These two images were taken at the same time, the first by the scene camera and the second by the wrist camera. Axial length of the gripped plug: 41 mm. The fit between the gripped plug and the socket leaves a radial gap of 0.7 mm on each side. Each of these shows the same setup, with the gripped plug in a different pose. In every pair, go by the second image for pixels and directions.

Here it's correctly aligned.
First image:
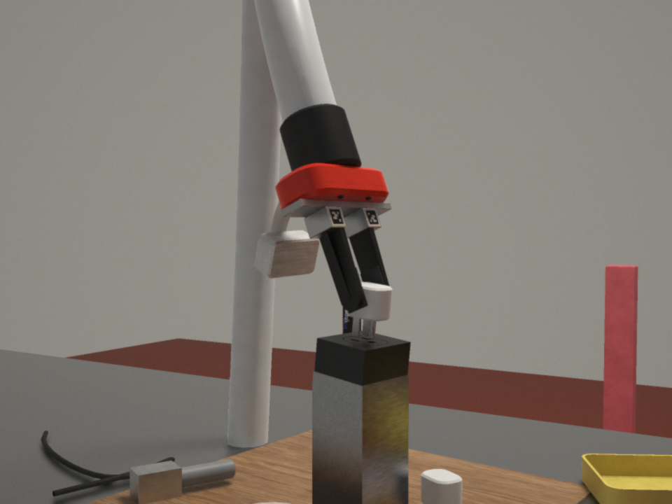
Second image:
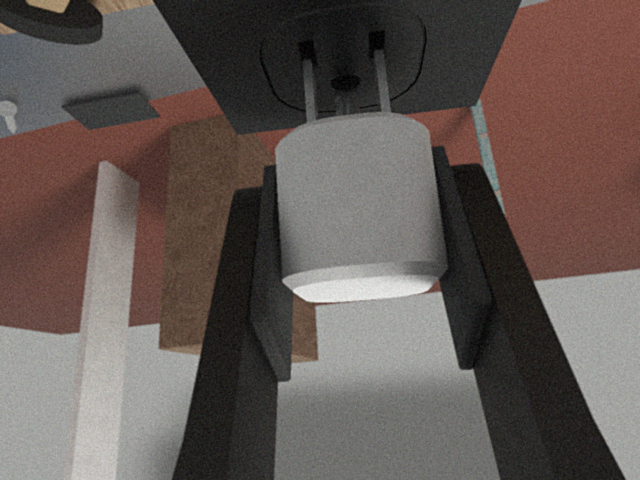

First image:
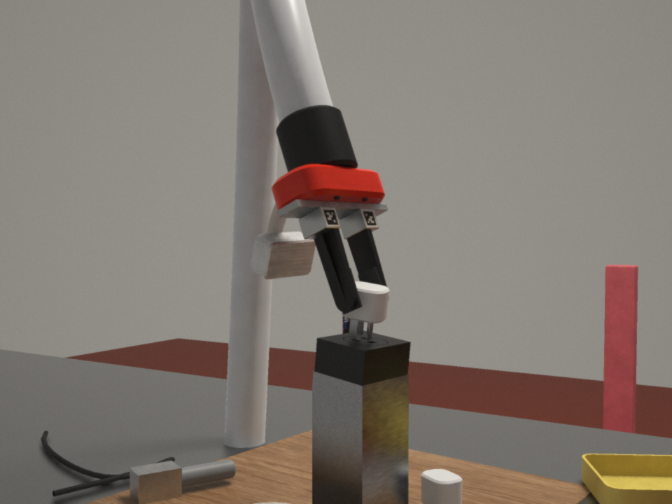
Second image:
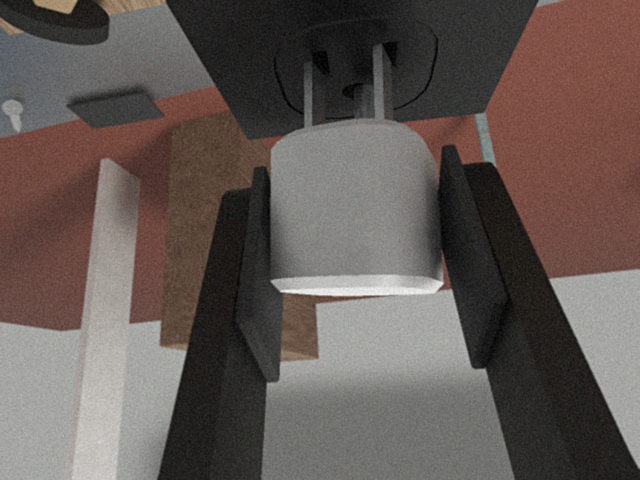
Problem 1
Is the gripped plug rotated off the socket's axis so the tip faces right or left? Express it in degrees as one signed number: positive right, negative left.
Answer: 4
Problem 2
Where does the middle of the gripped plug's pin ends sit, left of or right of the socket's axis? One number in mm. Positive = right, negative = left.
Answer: 0.2
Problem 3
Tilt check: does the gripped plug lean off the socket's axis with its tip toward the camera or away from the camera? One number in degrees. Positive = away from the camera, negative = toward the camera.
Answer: -4
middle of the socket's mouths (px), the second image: [355, 76]

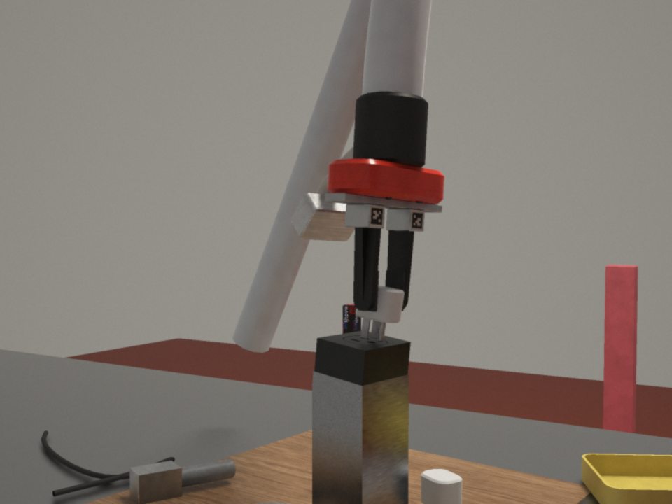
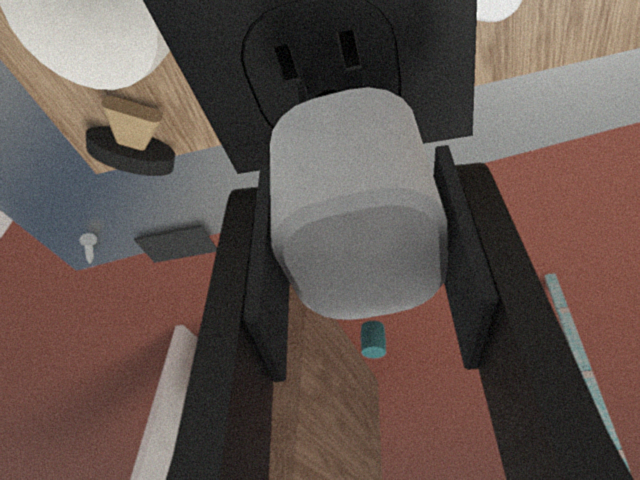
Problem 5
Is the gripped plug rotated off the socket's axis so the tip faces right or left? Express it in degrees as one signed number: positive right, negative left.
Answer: -5
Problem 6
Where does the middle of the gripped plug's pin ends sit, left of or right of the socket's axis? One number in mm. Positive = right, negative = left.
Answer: 3.6
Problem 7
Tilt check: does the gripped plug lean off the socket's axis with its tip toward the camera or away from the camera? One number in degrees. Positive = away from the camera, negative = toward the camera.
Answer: 1
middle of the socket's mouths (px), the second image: [323, 79]

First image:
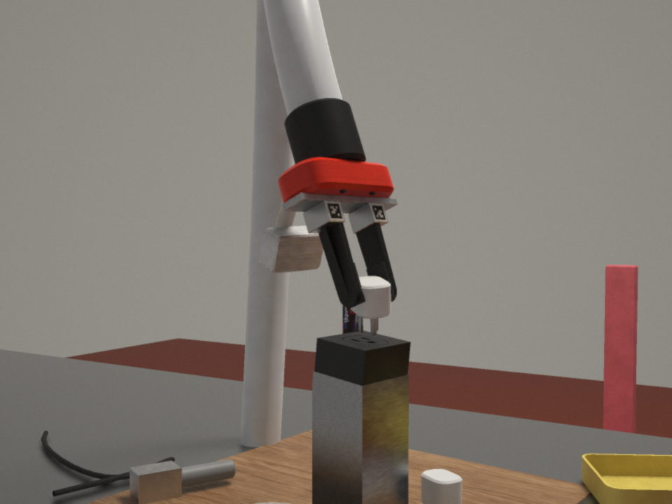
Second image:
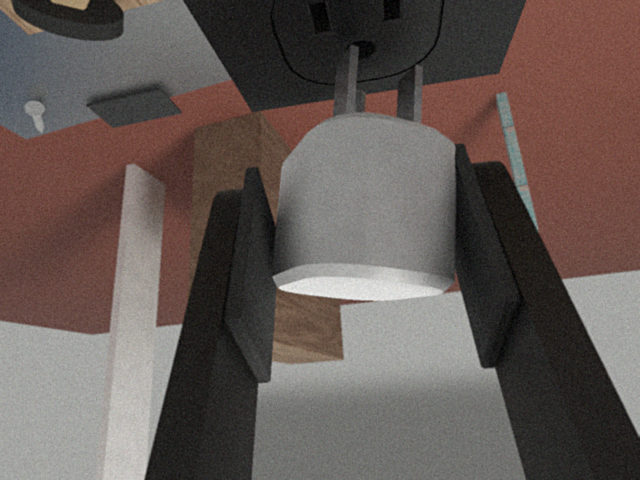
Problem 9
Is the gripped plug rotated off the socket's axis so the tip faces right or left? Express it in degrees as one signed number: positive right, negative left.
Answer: 9
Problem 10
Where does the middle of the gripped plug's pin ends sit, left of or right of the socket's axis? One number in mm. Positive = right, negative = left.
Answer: 0.7
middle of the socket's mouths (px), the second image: [358, 32]

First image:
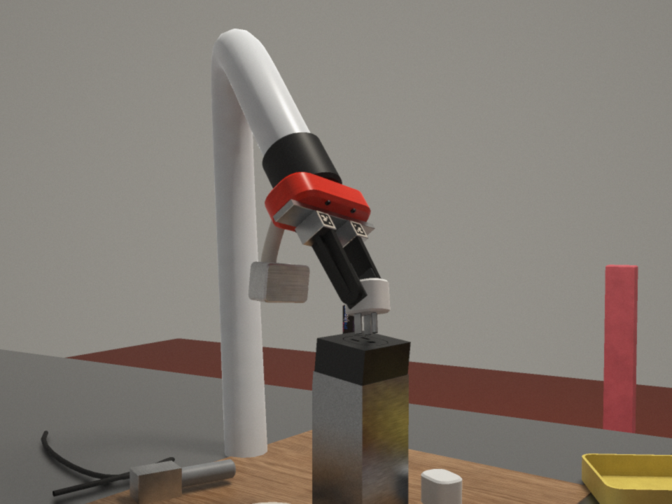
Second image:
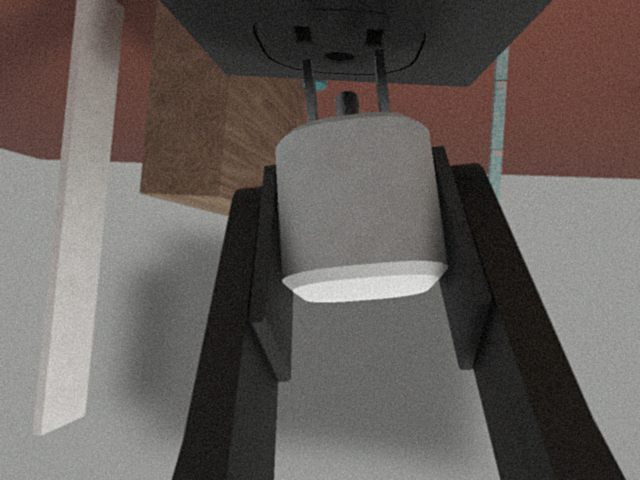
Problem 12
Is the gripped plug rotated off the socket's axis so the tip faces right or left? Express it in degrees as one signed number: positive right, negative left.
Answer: -8
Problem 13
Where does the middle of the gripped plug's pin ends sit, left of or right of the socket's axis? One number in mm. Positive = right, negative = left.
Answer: 1.6
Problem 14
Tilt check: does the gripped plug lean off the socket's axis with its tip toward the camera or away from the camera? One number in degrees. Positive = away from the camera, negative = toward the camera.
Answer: 17
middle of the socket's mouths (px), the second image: [338, 47]
